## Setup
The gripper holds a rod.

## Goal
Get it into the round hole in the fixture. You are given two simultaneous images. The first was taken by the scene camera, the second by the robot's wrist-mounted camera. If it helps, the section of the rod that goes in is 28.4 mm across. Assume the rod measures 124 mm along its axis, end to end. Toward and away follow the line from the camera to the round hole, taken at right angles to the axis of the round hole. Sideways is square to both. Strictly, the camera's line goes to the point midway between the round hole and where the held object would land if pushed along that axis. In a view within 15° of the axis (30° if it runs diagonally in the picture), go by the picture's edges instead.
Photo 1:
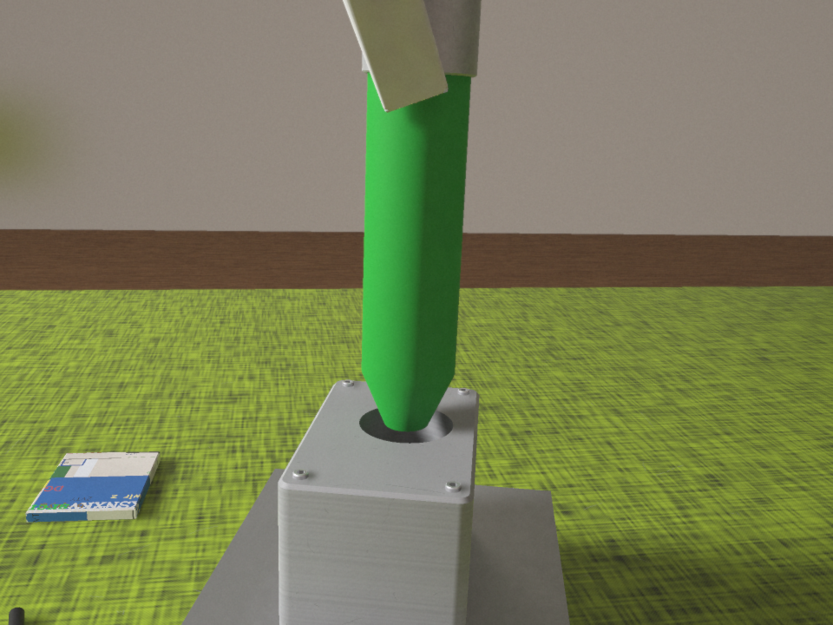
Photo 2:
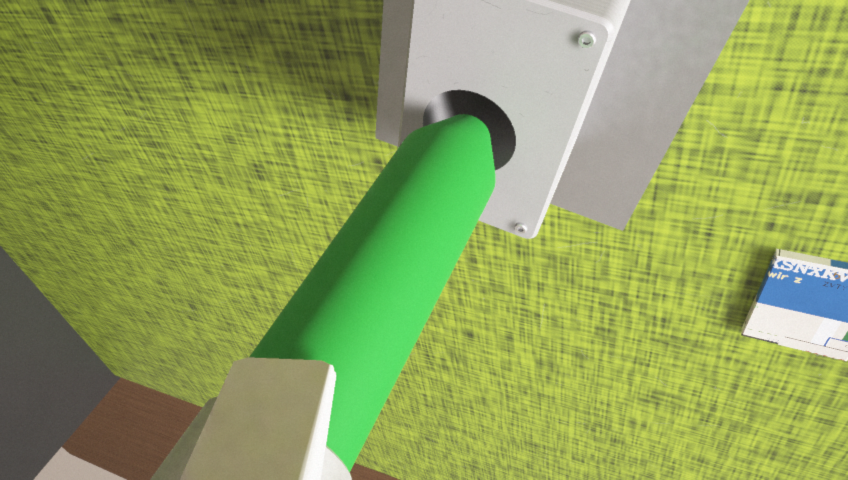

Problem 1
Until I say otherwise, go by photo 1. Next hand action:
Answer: It's lined up and straight, so slide it straight in.
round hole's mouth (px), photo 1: x=406, y=423
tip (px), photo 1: x=406, y=422
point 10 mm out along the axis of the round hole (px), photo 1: x=407, y=392
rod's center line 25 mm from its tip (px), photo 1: x=409, y=345
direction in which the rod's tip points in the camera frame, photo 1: [-0.04, 0.96, 0.27]
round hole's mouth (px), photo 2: x=468, y=133
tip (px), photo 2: x=468, y=134
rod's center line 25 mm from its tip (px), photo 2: x=435, y=187
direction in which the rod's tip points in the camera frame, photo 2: [0.39, -0.68, 0.62]
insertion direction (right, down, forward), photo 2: [0.39, -0.68, 0.62]
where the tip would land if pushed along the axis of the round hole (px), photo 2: x=468, y=133
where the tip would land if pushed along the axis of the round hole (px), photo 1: x=406, y=423
